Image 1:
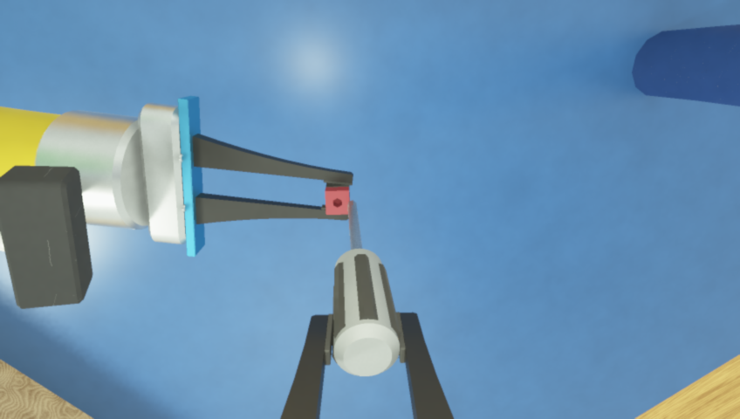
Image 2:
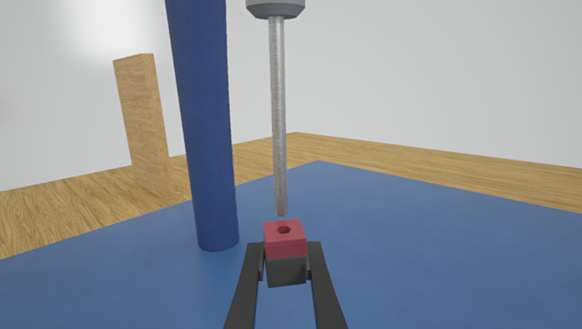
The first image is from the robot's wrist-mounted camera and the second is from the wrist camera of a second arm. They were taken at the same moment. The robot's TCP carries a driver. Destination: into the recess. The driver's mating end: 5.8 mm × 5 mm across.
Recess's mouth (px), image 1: (337, 202)
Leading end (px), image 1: (351, 203)
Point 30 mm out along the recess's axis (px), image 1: (335, 221)
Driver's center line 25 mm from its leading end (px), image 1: (353, 219)
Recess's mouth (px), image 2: (283, 229)
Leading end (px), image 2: (281, 214)
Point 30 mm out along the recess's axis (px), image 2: (282, 163)
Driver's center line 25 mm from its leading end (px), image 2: (279, 161)
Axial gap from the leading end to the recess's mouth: 0.002 m
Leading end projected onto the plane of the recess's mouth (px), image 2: (281, 218)
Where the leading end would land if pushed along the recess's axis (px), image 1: (351, 202)
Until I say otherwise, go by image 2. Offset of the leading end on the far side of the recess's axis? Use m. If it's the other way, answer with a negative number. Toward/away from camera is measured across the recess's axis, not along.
0.009
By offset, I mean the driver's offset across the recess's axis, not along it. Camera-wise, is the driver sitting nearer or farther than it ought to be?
farther
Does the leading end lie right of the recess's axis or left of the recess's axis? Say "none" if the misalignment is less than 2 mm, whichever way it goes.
none
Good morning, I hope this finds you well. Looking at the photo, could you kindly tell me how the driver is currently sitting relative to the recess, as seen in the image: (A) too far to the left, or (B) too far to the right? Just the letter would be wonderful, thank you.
A
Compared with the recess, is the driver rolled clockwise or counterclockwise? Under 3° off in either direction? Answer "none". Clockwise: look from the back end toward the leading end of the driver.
Clockwise
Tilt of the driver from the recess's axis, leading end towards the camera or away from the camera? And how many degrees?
Towards, 2.1°
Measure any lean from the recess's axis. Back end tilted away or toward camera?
away
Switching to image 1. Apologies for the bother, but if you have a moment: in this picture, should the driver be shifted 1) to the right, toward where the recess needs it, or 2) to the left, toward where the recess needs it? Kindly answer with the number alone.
2
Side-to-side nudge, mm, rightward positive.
-9 mm
